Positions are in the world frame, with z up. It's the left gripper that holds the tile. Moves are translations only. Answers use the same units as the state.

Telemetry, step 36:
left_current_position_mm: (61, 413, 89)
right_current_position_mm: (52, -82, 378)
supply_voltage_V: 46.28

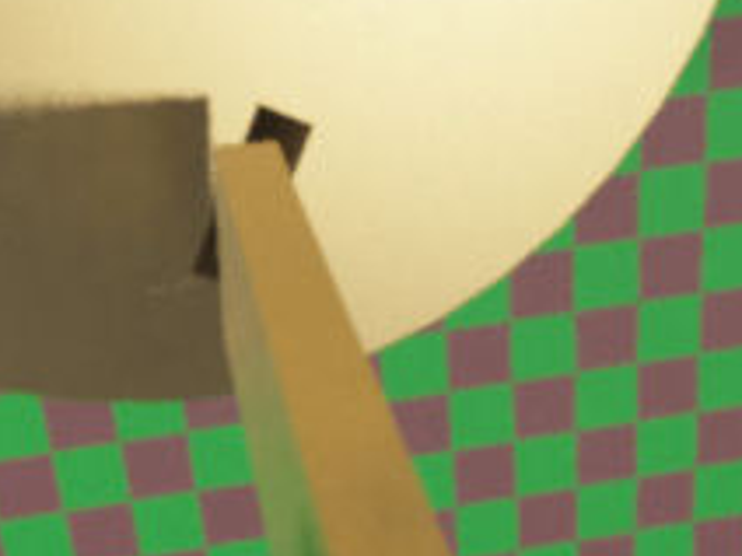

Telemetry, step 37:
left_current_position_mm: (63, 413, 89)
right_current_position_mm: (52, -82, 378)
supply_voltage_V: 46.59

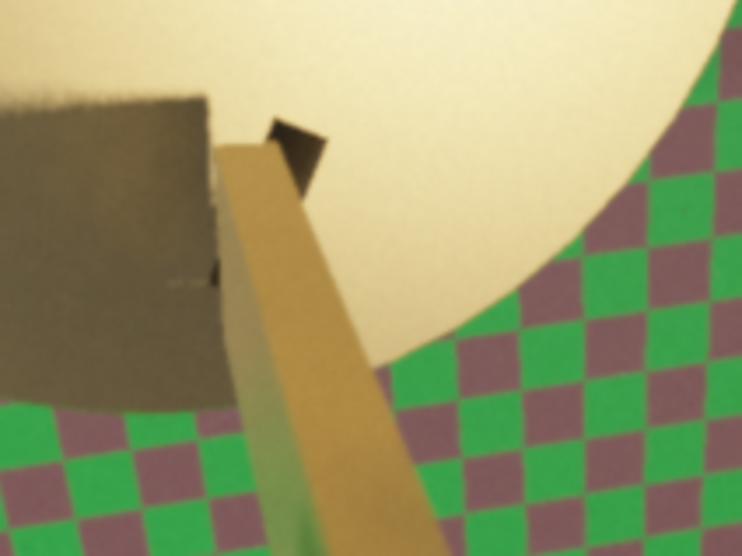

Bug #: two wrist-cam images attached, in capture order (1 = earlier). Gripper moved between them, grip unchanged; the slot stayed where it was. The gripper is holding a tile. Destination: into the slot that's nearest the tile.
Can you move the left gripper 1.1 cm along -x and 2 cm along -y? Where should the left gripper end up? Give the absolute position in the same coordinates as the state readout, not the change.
(52, 393, 89)
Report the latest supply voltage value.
46.59 V
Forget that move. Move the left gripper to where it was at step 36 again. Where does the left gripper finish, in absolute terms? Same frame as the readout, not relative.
(61, 413, 89)
